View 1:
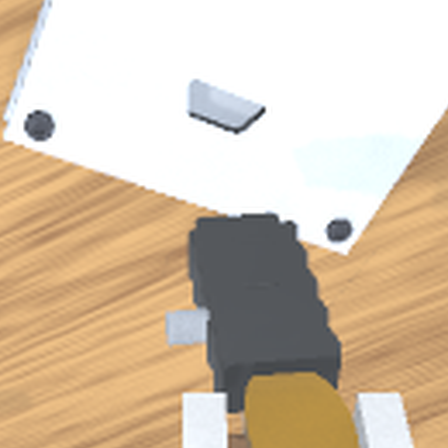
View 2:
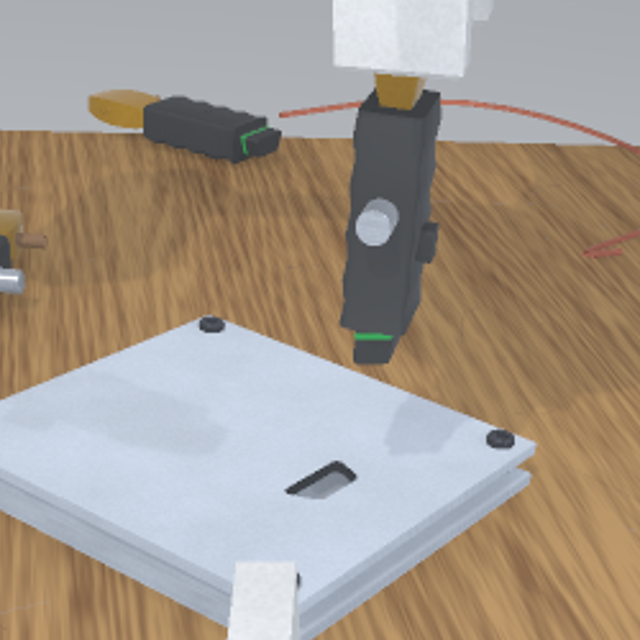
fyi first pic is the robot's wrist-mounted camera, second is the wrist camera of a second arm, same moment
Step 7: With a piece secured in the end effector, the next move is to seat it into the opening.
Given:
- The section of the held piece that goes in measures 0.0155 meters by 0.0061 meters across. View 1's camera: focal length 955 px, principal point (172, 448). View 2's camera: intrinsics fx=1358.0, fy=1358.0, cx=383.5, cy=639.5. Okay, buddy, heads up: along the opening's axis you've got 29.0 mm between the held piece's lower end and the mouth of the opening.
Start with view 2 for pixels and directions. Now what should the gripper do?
Roll the piece 24.6 deg clockwise, as seen from its tail end. Move the piece 8 mm left and 3 mm away from the camera. Then guide it straight in.
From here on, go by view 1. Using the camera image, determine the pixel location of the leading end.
(235, 228)
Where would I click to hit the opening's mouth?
(221, 109)
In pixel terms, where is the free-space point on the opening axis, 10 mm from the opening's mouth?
(229, 135)
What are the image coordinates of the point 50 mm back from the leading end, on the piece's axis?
(291, 421)
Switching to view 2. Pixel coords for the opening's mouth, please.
(325, 482)
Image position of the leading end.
(377, 349)
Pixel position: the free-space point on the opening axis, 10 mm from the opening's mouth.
(328, 435)
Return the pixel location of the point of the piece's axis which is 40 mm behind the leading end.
(399, 115)
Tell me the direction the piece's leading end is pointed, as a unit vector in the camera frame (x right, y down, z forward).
[-0.09, 0.81, 0.58]
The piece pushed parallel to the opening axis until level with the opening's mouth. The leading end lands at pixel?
(364, 492)
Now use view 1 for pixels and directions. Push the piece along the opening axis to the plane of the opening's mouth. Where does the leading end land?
(212, 146)
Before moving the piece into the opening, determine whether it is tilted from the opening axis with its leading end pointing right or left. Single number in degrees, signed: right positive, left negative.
-0.5
